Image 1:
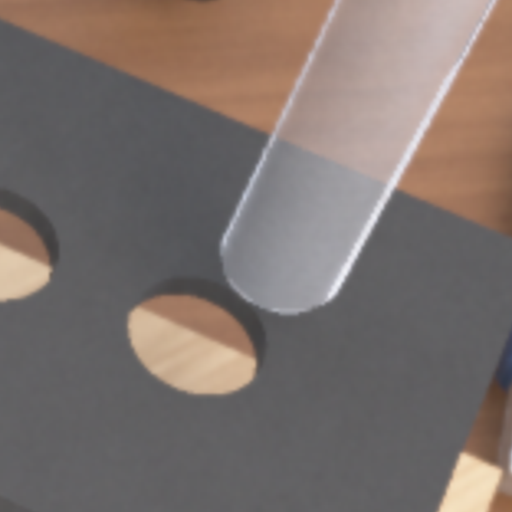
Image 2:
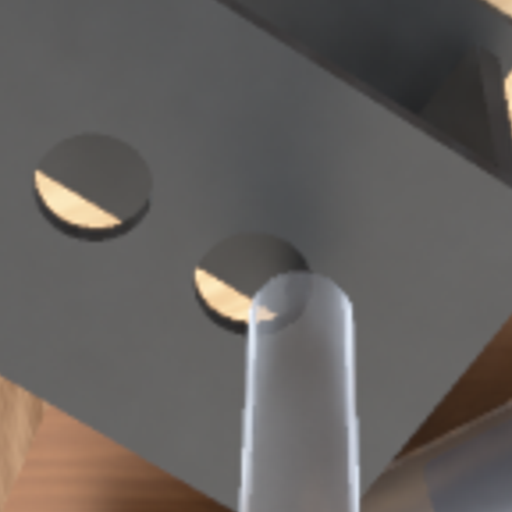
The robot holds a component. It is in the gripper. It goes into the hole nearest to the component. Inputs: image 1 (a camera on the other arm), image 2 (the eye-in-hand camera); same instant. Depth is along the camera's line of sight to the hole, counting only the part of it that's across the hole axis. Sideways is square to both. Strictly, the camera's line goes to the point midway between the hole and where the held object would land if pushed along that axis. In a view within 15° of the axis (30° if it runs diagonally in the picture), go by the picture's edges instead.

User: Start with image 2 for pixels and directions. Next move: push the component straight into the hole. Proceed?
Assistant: No. Tilt the component's rear end 4° further from the camera, pivoting on its tip. Move the component 4.0 mm to the left and 1.0 mm further from the camera. Then guide it straight in.
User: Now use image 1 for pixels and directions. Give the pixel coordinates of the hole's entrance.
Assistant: [197, 334]
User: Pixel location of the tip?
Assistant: [277, 268]
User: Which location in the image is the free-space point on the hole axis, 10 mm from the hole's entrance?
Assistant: [239, 265]
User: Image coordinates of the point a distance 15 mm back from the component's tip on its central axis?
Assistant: [341, 144]
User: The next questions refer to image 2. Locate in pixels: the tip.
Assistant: [300, 314]
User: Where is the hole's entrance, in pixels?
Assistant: [253, 284]
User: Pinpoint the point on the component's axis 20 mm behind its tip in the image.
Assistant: [300, 422]
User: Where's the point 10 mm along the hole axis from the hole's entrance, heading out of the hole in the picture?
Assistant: [253, 340]
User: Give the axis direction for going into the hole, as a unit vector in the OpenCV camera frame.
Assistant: [-0.02, -0.44, 0.90]
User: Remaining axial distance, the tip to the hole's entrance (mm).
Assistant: 7.3 mm
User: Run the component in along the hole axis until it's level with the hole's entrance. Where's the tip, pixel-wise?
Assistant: [299, 274]
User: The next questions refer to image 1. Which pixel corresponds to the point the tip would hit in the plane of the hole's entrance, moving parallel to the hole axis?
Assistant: [246, 319]
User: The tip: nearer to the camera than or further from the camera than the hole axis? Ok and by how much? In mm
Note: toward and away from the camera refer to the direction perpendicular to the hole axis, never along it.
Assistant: Further, 3.4 mm
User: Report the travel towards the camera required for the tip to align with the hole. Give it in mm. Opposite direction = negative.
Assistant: 3.4
